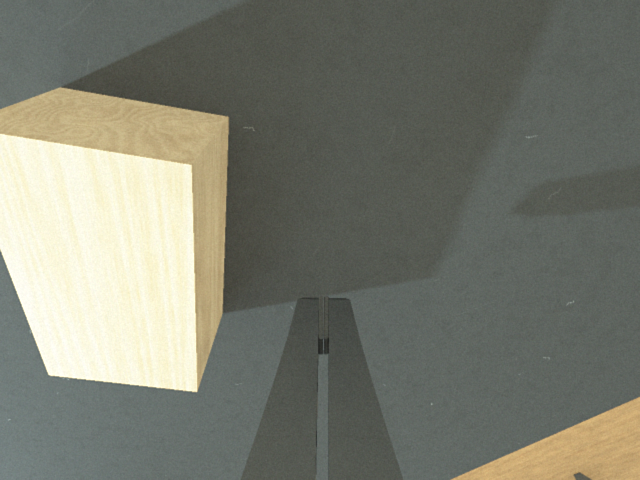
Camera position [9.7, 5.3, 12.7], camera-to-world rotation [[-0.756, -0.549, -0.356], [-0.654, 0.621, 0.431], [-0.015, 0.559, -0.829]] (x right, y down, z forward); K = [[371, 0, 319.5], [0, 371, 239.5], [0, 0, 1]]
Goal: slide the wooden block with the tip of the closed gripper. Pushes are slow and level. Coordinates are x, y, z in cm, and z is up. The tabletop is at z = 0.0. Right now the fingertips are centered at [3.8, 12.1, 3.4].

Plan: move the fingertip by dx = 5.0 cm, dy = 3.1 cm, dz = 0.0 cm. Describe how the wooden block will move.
It slides along with almost no turn.

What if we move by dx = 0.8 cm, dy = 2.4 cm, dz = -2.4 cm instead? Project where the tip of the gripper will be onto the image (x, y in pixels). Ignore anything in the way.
[272, 287]
